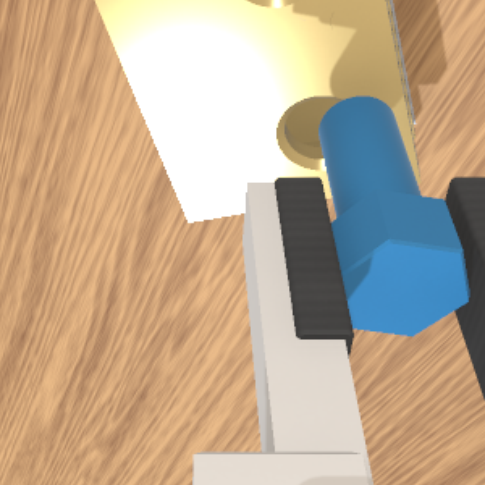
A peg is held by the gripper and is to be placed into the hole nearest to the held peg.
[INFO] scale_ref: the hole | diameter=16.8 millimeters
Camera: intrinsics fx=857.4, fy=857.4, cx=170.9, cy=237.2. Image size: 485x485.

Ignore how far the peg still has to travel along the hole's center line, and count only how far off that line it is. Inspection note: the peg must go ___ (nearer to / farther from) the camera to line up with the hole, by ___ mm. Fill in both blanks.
Farther from, 7 mm
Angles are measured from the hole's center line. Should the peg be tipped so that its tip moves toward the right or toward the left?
Its tip should move toward the right.
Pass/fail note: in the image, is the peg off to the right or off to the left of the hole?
Off to the right
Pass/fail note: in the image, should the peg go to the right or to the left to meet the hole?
To the left
